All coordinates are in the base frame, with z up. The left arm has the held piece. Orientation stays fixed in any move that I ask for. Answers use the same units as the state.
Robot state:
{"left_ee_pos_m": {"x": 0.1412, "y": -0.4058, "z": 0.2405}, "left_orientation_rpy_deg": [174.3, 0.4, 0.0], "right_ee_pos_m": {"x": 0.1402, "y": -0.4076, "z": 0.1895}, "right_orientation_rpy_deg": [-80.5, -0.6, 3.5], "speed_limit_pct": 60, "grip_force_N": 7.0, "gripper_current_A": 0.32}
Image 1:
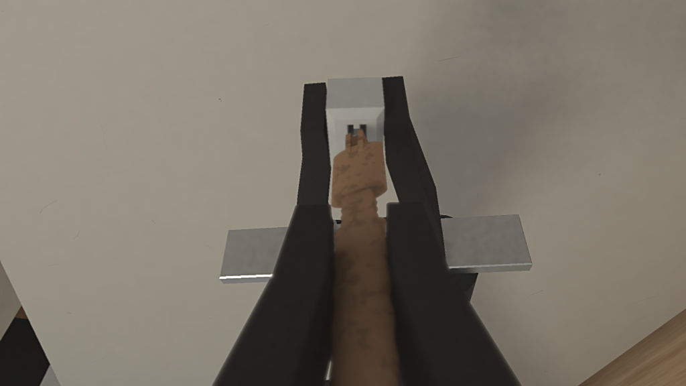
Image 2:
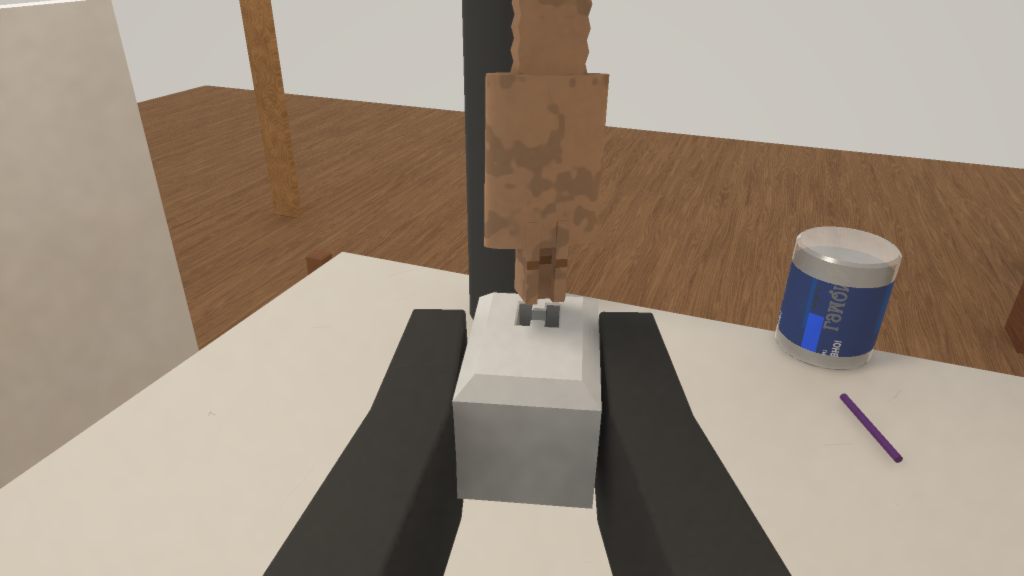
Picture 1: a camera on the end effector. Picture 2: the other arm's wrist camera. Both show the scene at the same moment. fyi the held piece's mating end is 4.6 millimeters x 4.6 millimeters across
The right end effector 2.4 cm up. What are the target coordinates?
{"x": 0.1402, "y": -0.4076, "z": 0.2135}
